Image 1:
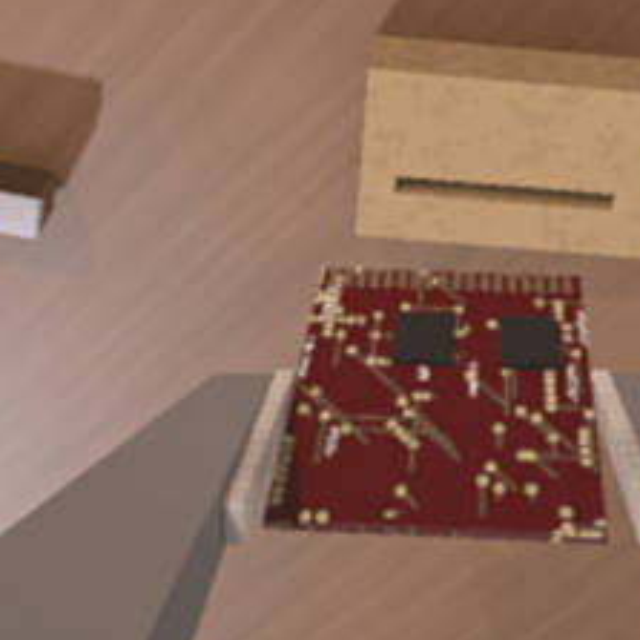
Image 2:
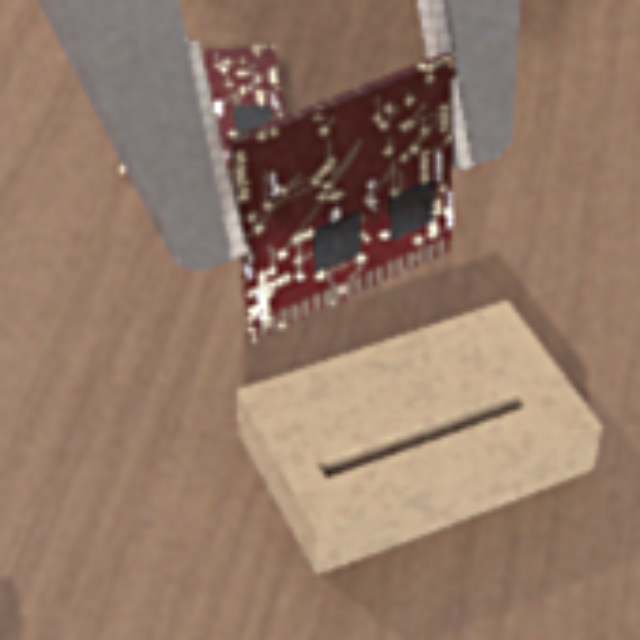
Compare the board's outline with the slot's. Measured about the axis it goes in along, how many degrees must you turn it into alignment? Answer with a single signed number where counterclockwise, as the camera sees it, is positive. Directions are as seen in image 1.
-6 degrees

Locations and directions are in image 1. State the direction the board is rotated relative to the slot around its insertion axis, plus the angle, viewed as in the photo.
counterclockwise, 6°

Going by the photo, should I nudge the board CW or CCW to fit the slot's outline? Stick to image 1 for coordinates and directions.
Nudge it 6° CW.

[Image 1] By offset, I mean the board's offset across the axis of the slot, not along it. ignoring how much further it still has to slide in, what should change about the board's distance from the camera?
make it farther

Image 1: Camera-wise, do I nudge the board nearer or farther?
farther

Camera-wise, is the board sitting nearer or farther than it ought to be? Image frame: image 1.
nearer

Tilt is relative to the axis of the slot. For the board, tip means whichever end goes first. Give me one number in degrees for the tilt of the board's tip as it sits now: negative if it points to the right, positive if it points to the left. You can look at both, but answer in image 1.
-3°

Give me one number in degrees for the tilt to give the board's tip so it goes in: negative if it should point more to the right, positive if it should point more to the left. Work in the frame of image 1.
+3°

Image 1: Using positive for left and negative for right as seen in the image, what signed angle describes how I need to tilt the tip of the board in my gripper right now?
3°

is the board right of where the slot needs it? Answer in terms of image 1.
no

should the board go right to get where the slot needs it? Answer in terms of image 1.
yes

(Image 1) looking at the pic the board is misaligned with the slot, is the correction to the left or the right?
to the right
